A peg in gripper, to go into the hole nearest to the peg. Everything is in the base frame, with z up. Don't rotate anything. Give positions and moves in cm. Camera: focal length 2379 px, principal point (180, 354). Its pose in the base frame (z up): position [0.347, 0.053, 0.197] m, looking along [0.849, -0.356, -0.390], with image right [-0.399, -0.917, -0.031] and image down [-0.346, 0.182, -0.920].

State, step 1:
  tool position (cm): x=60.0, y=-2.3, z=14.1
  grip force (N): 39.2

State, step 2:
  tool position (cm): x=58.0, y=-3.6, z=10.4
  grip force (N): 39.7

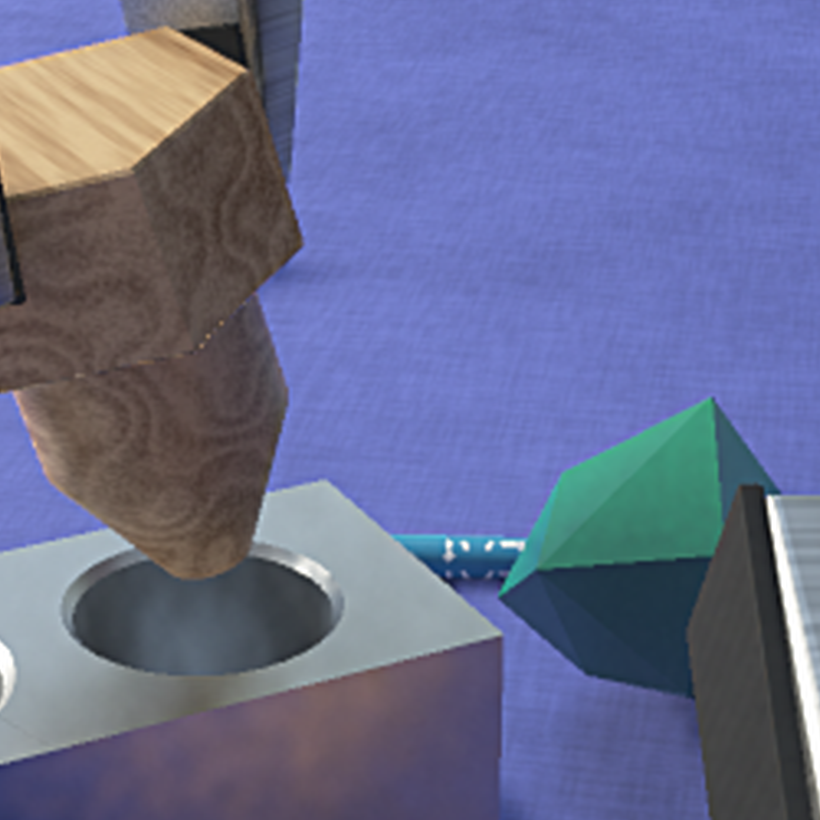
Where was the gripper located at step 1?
x=60.0, y=-2.3, z=14.1
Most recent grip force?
39.7 N
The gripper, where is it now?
x=58.0, y=-3.6, z=10.4
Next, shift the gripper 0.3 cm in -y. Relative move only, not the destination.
x=0.0, y=-0.3, z=0.0
